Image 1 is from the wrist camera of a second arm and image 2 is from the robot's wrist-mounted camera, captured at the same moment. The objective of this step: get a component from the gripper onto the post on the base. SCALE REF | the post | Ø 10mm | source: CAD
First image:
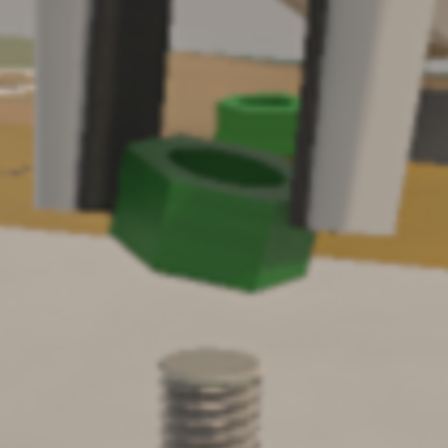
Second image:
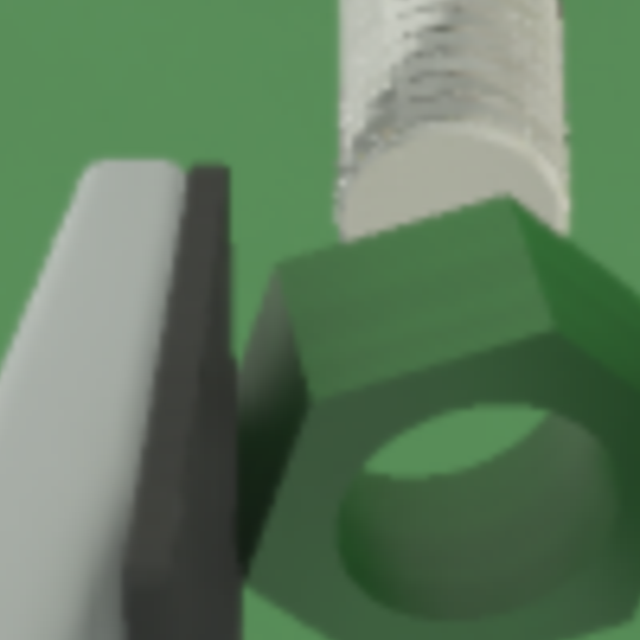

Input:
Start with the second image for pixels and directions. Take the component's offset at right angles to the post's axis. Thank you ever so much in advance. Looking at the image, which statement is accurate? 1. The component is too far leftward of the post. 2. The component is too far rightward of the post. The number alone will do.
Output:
1

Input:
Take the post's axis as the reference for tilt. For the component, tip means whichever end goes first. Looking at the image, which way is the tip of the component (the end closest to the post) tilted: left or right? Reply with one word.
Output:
left

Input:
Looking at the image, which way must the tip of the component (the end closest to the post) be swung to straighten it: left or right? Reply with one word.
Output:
right

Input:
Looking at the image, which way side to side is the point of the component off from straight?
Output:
Left
